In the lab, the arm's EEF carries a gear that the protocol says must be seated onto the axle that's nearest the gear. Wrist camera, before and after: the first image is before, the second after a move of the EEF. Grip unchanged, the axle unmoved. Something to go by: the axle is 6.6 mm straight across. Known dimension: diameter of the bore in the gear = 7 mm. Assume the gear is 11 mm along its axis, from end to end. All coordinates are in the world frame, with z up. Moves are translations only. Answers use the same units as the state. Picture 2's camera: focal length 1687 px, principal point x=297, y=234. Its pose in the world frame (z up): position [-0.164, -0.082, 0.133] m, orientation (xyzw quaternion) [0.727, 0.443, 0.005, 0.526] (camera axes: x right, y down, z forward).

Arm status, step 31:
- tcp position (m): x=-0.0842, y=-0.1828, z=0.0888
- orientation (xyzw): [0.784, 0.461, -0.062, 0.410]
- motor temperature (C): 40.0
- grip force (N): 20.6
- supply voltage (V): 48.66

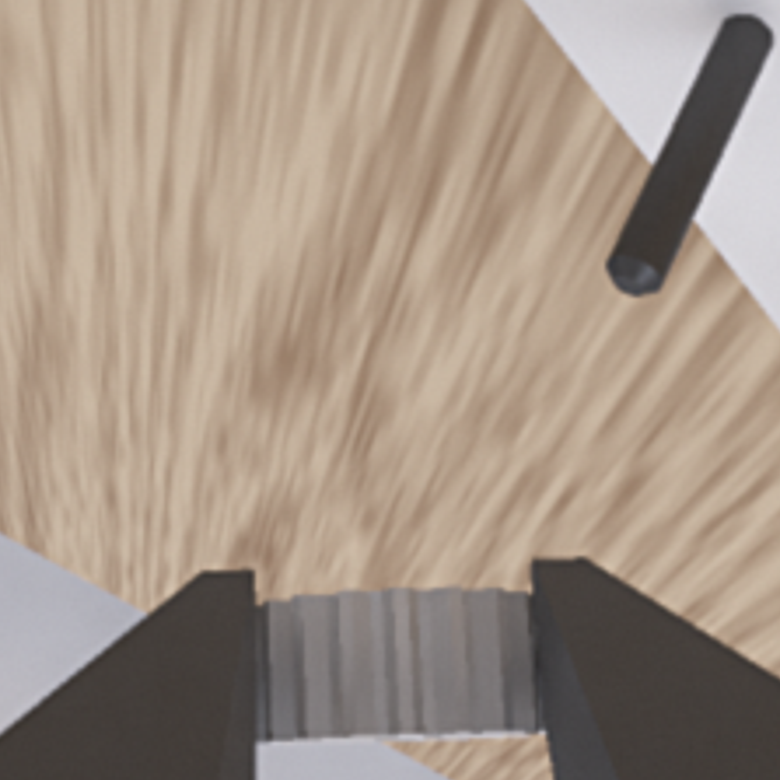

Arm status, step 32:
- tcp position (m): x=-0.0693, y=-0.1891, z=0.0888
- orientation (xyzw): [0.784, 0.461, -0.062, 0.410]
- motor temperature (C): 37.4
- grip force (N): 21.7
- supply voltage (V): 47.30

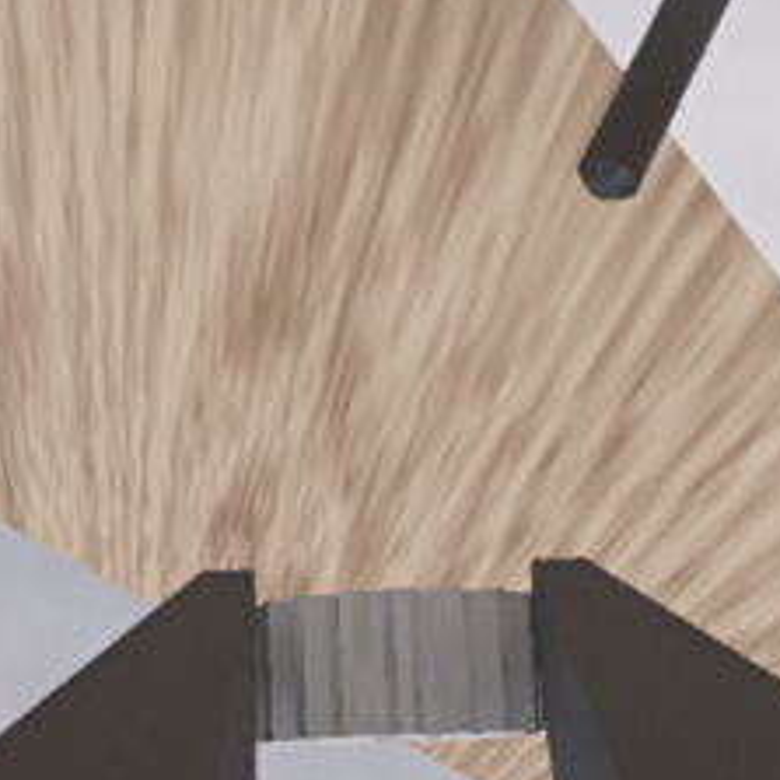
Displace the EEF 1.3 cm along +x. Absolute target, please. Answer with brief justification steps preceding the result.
Now at x=-0.0693, y=-0.1891, z=0.0888
Move by x=0.0130, y=0.0000, z=0.0000
x: -0.0693 + 0.0130 = -0.0563
y: -0.1891 + 0.0000 = -0.1891
z: 0.0888 + 0.0000 = 0.0888
Final answer: x=-0.0563, y=-0.1891, z=0.0888
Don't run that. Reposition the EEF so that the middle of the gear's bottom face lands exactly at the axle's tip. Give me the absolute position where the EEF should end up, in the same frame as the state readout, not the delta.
x=-0.0684, y=-0.1899, z=0.0415
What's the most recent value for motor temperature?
37.4 C
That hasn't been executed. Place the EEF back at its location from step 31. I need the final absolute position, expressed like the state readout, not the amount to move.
x=-0.0842, y=-0.1828, z=0.0888
